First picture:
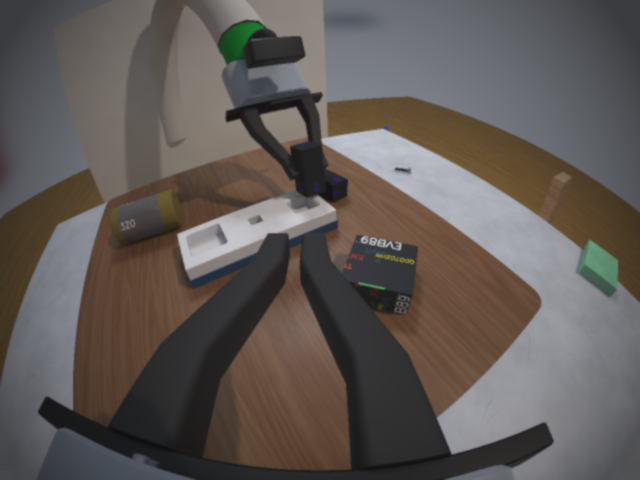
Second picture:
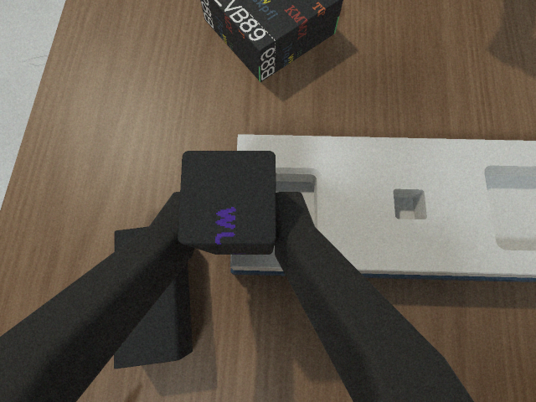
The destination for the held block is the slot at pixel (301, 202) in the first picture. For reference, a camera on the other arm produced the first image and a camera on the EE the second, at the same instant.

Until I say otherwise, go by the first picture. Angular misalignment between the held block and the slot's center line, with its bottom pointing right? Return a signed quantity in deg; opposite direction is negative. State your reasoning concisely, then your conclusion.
Bottom at [310, 191]
50 mm back along its center line: [305, 145]
If it were straight, that would be at [307, 146]
The difference has a component of 2.3 px left
At about 1.04 px/mm, that's 2.3 / 1.04 = 2.2 mm
Its back end leans asin(2.2 / 50) = 3° that way, so its bottom points right
Answer: 3

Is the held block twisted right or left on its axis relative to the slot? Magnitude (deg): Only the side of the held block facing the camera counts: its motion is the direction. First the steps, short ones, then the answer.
Across its bottom, its midline runs from [301, 194] to [320, 187]
Matched to the slot, that would run from [300, 194] to [320, 187]
So it's rolled about 1° right
Answer: right, 1°

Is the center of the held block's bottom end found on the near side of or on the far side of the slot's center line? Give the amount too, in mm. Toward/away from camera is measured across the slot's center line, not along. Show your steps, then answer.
The first picture: bottom at [310, 191], slot at [301, 202]
The second picture: bottom at [242, 223], slot at [286, 201]
Let g be the gap along the axis, d the offset away from the first picture's camera, and s the offset to the right in the first picture
s ≈ 10.5 mm
In the first picture it looks 11.6 mm out along the axis: 0.85 g + 0.53 d - 0.01 s = 11.6
In the second picture it looks -11.7 mm out along the axis: 0.29 g - 0.91 d + 0.3 s = -11.7
Solving: g = 3.0 mm, d = 17.3 mm
Answer: far side, 17.3 mm

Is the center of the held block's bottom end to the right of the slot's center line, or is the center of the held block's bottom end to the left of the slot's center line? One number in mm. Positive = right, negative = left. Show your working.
Bottom at [310, 191], slot at [301, 202]
Gap along the axis ≈ 3.1 mm
Pushed straight in, it lands at [311, 193]
Its miss has a component of 10.2 px right
Scale that way ≈ 0.97 px/mm
Offset = 10.2 / 0.97 = 10.5 mm
Answer: 10.5

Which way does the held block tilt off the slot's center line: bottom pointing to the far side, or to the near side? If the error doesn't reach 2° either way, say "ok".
near side

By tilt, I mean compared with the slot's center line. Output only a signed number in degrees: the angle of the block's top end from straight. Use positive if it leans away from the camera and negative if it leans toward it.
4
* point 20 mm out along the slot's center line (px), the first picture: [299, 185]
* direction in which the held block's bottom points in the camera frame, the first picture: [0.09, 0.81, 0.58]
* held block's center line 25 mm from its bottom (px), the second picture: [236, 213]
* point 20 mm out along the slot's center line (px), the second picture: [289, 184]
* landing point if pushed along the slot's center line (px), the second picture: [243, 225]

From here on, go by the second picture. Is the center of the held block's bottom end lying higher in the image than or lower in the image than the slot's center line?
lower
